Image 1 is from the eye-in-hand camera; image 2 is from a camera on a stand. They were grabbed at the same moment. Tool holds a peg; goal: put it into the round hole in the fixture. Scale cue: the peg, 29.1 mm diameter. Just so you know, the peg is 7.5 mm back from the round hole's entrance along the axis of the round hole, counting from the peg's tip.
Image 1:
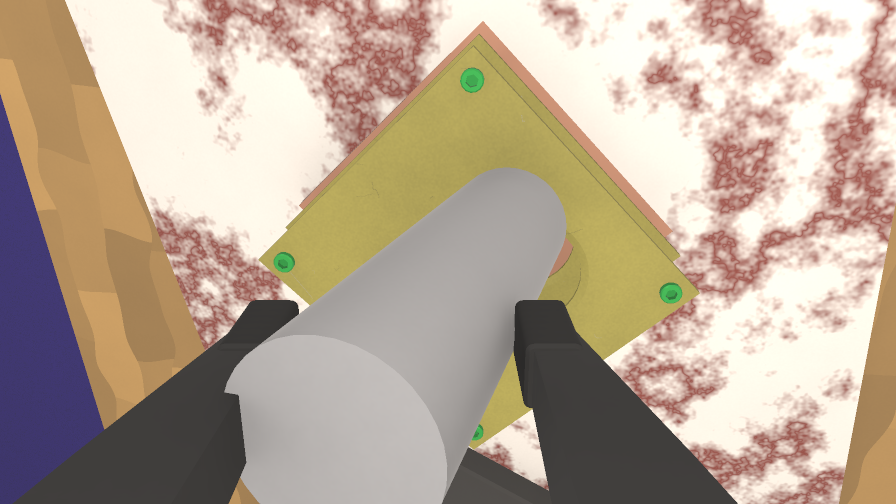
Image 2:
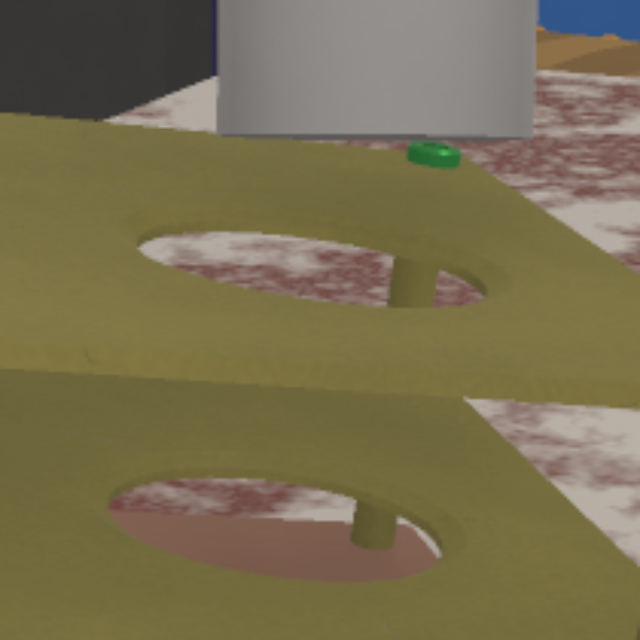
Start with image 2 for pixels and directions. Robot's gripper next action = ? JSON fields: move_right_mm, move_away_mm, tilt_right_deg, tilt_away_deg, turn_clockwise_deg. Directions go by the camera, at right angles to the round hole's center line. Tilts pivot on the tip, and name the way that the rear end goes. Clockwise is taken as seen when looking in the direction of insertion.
{"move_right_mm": -3.8, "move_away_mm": -18.1, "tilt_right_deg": 8, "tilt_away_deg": -11, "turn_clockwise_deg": 0}
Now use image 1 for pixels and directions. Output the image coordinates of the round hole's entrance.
[524, 275]
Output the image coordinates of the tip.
[508, 224]
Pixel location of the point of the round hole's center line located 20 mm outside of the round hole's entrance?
[524, 312]
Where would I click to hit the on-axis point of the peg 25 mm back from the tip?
[483, 255]
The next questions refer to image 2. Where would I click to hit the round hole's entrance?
[314, 253]
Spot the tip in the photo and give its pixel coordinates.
[374, 137]
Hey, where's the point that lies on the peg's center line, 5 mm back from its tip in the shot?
[375, 81]
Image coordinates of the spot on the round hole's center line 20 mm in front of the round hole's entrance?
[348, 15]
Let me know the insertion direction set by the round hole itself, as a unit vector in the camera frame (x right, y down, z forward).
[-0.14, 0.91, 0.39]
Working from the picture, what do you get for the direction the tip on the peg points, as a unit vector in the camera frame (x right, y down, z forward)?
[-0.01, 0.98, 0.22]
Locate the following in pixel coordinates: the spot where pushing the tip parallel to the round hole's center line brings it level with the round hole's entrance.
[362, 218]
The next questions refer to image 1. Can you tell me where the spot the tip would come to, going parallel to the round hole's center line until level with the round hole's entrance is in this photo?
[508, 213]
